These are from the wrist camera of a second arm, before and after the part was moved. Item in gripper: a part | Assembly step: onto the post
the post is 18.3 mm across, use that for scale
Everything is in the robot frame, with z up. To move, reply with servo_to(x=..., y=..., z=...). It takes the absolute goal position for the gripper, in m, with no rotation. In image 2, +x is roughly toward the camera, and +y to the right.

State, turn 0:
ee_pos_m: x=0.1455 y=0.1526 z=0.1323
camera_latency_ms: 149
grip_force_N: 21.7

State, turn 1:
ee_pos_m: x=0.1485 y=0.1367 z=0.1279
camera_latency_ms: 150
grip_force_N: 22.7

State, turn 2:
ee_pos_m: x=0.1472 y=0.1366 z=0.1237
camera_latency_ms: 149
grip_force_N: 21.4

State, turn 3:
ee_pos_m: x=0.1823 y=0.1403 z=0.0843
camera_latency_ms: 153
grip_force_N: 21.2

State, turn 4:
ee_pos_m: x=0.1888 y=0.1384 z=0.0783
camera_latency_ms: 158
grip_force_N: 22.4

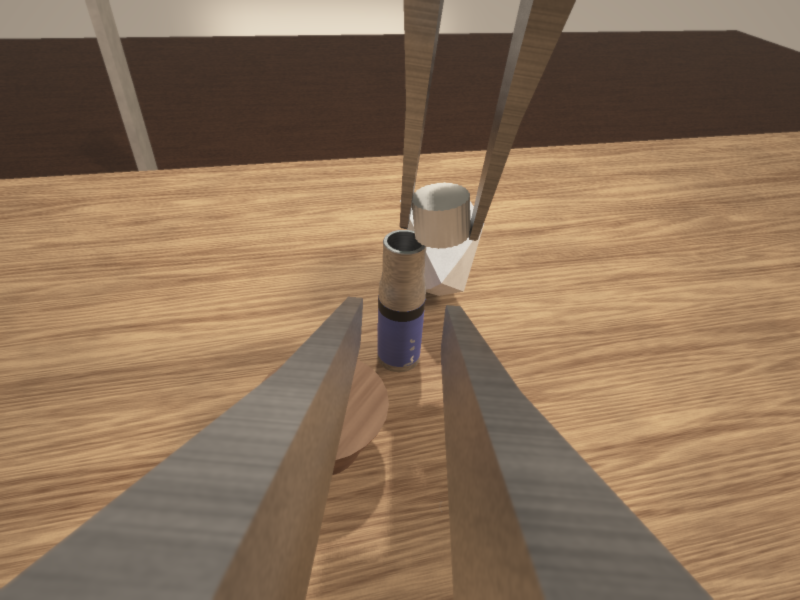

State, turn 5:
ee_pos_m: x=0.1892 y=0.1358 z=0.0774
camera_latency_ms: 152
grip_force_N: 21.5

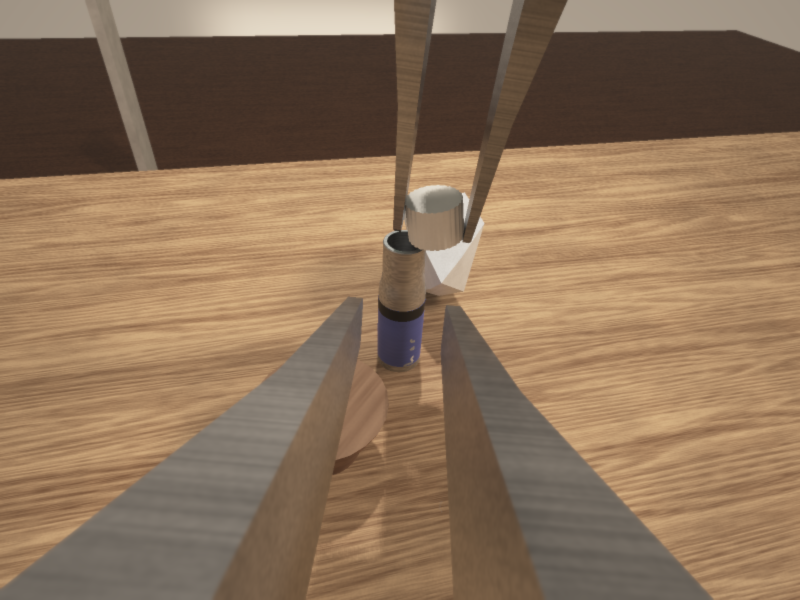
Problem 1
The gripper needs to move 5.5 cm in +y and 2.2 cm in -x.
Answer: servo_to(x=0.1672, y=0.1908, z=0.0774)
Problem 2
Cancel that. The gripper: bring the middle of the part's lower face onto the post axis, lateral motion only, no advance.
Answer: servo_to(x=0.1871, y=0.1233, z=0.0774)
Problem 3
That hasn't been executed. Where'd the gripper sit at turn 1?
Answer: x=0.1485 y=0.1367 z=0.1279
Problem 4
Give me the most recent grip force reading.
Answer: 21.5 N
